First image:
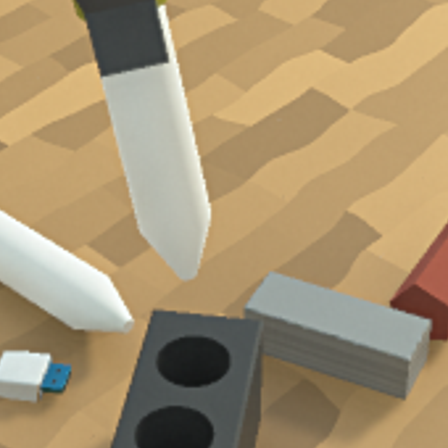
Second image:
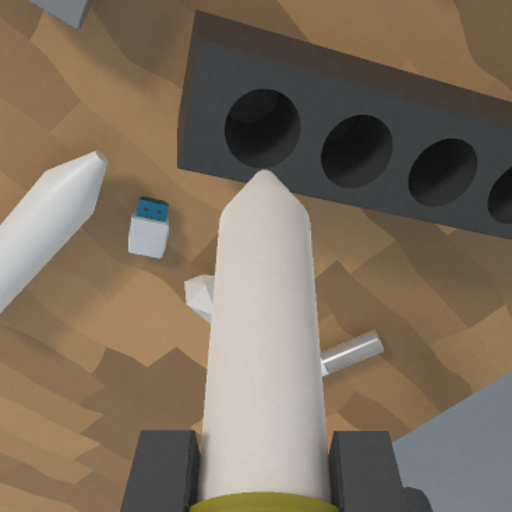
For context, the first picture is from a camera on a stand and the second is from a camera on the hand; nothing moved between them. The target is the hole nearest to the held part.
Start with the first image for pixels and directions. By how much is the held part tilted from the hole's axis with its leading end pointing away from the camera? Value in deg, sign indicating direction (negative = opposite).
-6
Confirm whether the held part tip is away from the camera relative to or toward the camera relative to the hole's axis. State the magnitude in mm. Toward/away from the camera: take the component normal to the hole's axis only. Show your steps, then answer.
The first image: leading end at (188, 274), hole at (193, 361)
The second image: leading end at (264, 179), hole at (262, 130)
Let g be the gap along the axis, d the offset away from the first image's camera, and s the offset to the right in the first image
s ≈ -2.0 mm
In the first image it looks 30.1 mm out along the axis: 0.73 g + 0.68 d = 30.1
In the second image it looks -4.2 mm across the axis (right is positive): -0.91 d + 0.42 s = -4.2
Solving: g = 37.8 mm, d = 3.7 mm
Answer: away, 3.7 mm
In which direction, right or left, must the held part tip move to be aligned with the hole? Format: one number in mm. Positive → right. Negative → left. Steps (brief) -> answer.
Leading end at (188, 274), hole at (193, 361)
Gap along the axis ≈ 37.6 mm
Pushed straight in, it lands at (188, 354)
Its miss has a component of 5.4 px left
Scale that way ≈ 2.73 px/mm
Offset = 5.4 / 2.73 = 2.0 mm
Answer: 2.0
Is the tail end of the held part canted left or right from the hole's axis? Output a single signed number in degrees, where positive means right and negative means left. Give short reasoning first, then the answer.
Leading end at (188, 274)
50 mm back along its center line: (159, 154)
If it were straight, that would be at (188, 160)
The difference has a component of 29.3 px left
At about 2.95 px/mm, that's 29.3 / 2.95 = 9.9 mm
Its tail end leans asin(9.9 / 50) = 11° that way, so its leading end points right
Answer: -11
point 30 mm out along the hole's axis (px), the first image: (193, 298)
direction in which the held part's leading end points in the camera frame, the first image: [0.15, 0.88, 0.44]
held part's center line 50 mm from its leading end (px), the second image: (264, 297)
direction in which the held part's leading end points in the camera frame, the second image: [0.01, -0.80, 0.60]
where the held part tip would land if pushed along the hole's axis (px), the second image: (252, 135)
